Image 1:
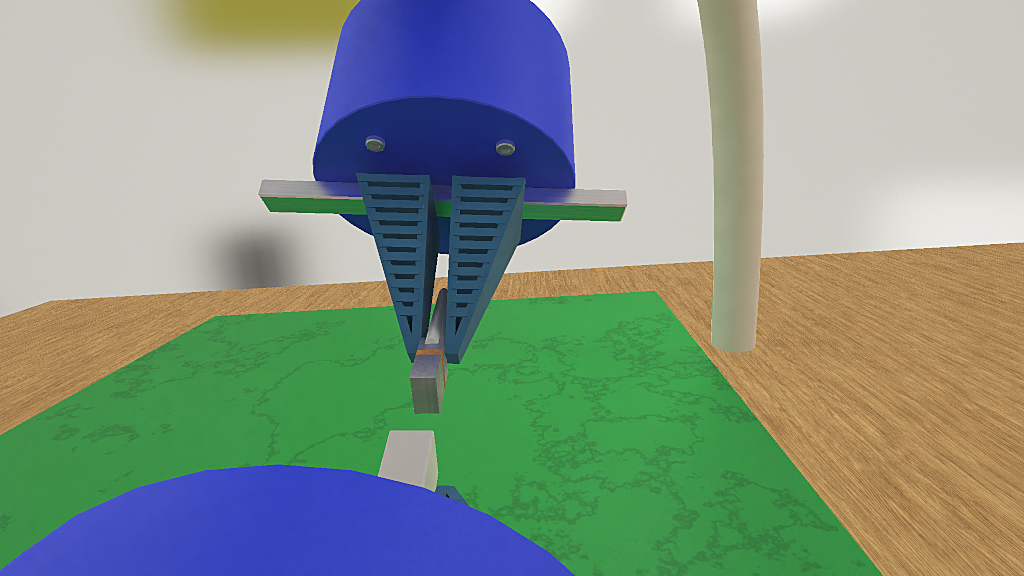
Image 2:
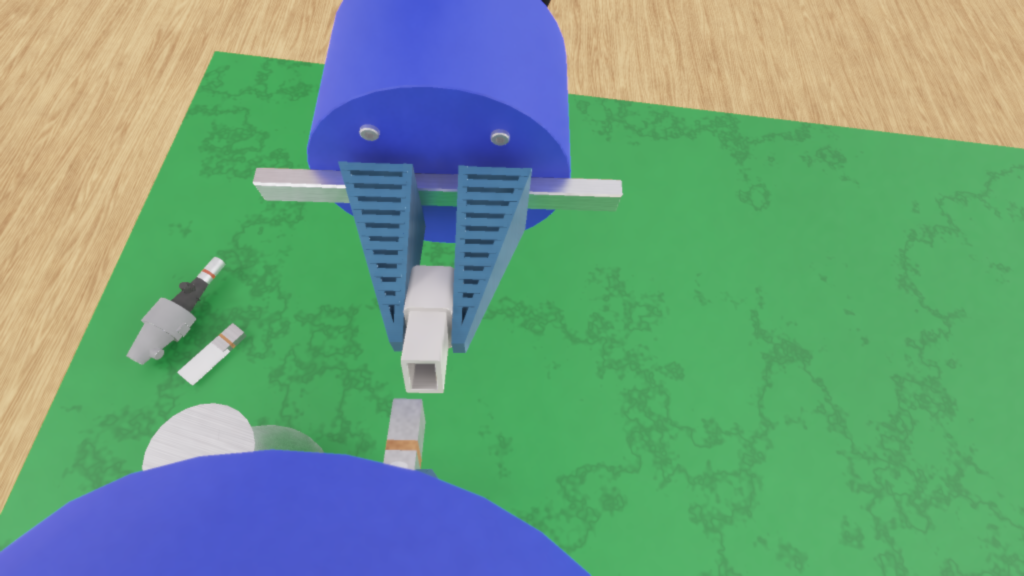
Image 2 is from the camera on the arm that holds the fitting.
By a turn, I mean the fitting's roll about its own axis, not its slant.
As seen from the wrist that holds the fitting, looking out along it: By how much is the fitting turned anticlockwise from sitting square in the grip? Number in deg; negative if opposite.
-3
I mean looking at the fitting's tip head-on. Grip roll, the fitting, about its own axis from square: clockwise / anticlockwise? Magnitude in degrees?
3° anticlockwise
